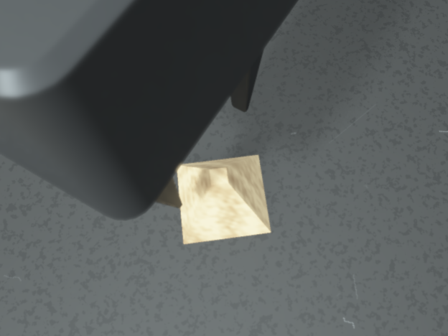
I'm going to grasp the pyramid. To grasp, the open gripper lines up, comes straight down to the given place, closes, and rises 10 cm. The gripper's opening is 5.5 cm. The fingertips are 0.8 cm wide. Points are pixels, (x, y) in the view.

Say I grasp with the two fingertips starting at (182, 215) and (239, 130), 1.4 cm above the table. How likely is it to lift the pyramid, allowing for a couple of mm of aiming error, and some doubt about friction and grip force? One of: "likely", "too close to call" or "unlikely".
unlikely
